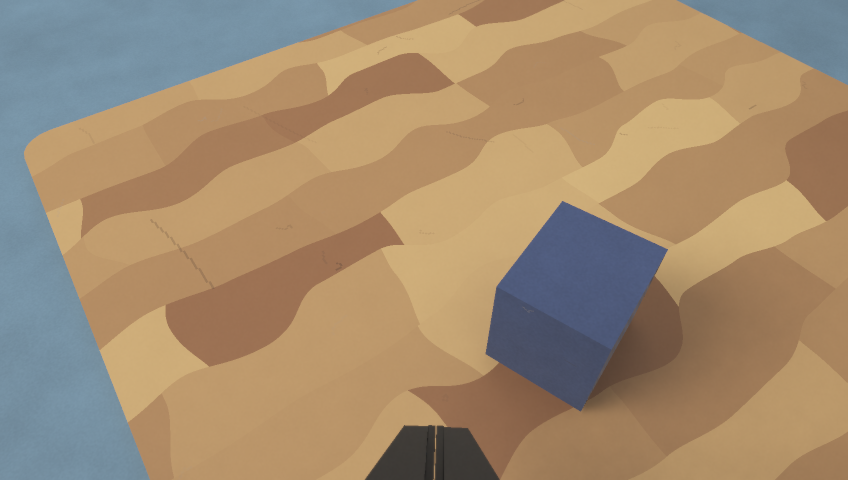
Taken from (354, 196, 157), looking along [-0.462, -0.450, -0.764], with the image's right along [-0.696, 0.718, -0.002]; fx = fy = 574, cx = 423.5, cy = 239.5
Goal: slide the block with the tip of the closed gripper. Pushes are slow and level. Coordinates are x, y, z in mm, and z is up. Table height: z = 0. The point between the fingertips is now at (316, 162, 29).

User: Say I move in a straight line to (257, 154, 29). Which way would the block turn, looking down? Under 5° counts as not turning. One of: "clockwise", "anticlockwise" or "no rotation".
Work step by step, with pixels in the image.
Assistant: The push goes from (435, 434) to (560, 265).
In the image, it goes mostly up.
The center of mass is at (571, 304). Projected to the push's height, it's at (579, 282).
The push's line passes left of the center of mass.
Pushing up, left of the center of mass, turns it clockwise.
Answer: clockwise

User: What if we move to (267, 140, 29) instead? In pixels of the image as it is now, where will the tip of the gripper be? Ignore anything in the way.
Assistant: (496, 257)

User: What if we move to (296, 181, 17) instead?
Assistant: (549, 446)

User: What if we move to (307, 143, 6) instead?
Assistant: (409, 395)
